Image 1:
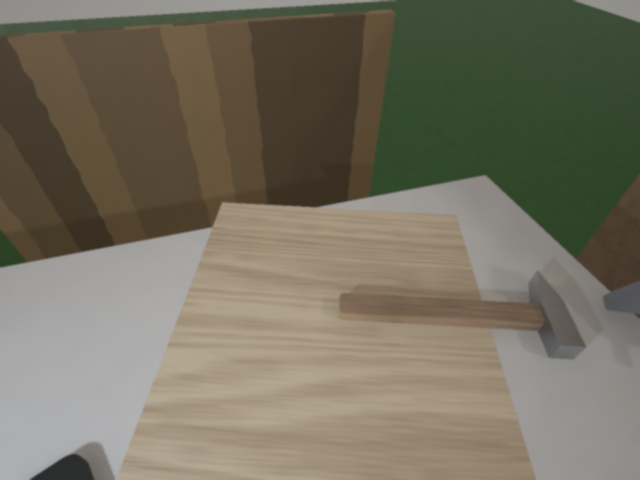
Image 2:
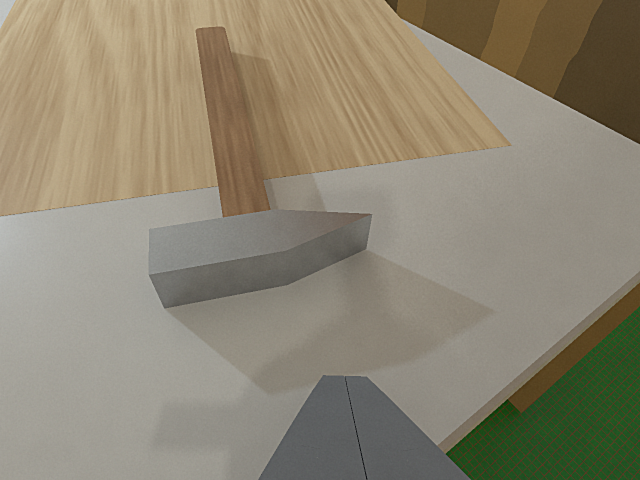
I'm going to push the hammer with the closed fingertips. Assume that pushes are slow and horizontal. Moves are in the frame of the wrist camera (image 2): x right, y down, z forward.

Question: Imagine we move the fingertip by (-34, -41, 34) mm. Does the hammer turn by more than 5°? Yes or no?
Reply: No

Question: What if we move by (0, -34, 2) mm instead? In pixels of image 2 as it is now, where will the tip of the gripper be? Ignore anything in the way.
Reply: (343, 268)
